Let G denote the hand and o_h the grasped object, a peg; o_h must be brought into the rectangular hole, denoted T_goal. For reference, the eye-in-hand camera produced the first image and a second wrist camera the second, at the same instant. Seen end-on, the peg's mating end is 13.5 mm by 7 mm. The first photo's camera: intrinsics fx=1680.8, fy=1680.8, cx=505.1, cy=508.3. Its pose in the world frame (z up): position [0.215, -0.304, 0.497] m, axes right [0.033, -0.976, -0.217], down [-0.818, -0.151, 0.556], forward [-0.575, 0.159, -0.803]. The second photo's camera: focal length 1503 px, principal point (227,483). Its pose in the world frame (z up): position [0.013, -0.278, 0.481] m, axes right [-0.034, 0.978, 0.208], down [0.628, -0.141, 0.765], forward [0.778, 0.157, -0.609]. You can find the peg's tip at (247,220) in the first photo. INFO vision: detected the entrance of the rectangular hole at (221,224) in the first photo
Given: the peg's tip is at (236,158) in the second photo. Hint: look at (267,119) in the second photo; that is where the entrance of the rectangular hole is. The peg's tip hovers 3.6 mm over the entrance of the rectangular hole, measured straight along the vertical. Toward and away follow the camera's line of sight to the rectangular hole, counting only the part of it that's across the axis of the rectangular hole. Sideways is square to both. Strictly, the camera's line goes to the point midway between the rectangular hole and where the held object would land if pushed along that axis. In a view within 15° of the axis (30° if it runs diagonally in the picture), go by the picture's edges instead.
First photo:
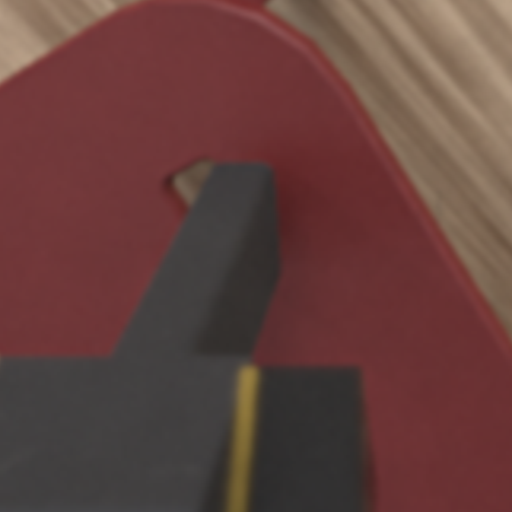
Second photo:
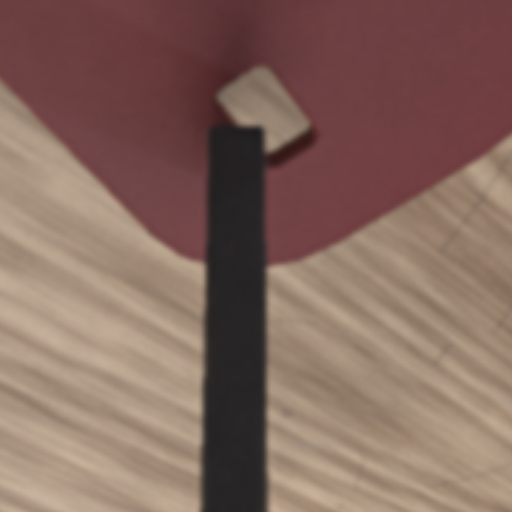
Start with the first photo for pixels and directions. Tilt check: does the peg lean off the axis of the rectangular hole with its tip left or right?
left

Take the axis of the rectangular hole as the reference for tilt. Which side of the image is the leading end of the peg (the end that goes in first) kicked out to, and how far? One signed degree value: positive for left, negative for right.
5°

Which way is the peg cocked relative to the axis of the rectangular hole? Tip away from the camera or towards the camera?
away

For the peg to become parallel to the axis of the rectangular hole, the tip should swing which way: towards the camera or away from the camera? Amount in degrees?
towards, 13°

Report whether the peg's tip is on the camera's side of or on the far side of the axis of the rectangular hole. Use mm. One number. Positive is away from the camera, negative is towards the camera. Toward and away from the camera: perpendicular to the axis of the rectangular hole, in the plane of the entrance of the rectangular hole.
-5

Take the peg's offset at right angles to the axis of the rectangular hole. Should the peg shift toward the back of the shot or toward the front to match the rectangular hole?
Toward the back

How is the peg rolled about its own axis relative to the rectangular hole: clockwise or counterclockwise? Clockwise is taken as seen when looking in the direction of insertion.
clockwise

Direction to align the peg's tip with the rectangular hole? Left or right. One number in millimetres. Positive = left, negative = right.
2

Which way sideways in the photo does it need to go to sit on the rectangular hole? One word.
left
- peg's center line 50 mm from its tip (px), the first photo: (166,406)
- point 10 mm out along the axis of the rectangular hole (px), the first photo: (188,263)
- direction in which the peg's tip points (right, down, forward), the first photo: [0.00, -0.46, 0.89]
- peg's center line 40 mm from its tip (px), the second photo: (234,427)
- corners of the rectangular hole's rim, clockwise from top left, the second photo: (212,99), (265,65), (319,137), (269,169)
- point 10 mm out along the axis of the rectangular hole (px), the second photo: (285,170)
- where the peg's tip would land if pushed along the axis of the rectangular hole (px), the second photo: (230,140)
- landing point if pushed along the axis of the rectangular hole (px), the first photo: (258,207)

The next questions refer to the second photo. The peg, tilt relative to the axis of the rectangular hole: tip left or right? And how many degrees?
right, 14°
